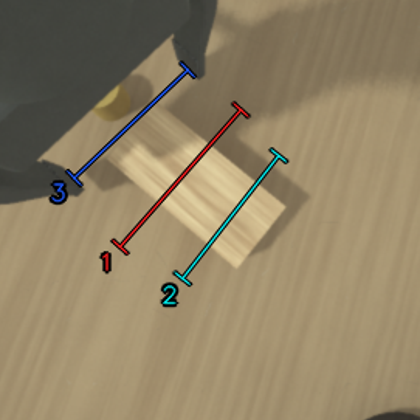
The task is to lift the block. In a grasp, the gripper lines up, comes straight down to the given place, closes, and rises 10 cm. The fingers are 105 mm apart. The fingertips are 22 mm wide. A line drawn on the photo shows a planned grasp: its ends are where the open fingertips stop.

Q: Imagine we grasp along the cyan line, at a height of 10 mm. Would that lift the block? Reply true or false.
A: true
